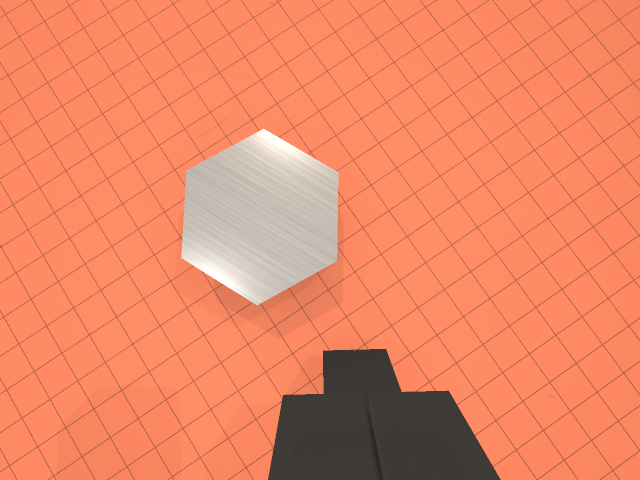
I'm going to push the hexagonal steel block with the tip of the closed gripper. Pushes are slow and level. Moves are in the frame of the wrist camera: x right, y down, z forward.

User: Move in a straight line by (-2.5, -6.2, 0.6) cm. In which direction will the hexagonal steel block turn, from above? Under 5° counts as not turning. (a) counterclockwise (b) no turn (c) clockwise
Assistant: a

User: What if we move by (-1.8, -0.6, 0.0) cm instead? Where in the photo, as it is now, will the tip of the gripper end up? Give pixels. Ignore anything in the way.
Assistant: (307, 359)

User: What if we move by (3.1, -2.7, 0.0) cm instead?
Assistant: (435, 306)
